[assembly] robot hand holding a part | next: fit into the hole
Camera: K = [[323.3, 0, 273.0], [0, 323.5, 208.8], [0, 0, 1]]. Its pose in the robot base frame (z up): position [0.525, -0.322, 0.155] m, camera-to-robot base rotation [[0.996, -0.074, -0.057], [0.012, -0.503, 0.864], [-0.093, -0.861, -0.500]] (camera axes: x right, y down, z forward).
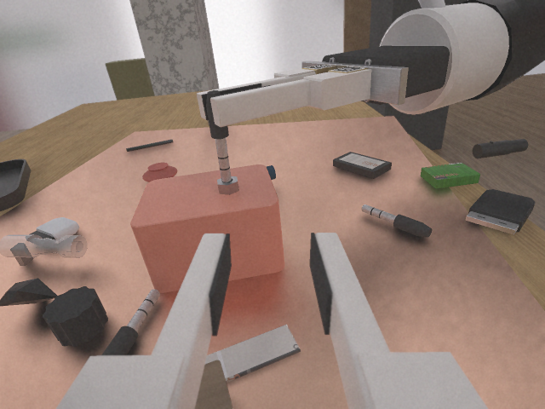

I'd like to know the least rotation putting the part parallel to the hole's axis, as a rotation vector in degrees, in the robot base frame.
[-5, -3, 0]
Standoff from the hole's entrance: 0.4 mm
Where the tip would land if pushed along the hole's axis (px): (226, 181)
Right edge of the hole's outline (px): (232, 179)
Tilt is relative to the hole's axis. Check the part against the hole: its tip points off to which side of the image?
Left
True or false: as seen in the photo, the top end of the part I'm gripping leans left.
False
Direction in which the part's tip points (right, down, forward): [0.05, 0.82, 0.57]
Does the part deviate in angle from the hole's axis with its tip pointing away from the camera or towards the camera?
Away
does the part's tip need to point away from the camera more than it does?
no
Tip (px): (226, 180)
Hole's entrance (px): (227, 180)
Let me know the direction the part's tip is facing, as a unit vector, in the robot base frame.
[-0.05, 0.08, -1.00]
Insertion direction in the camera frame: [0.09, 0.86, 0.50]
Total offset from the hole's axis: 1.3 mm
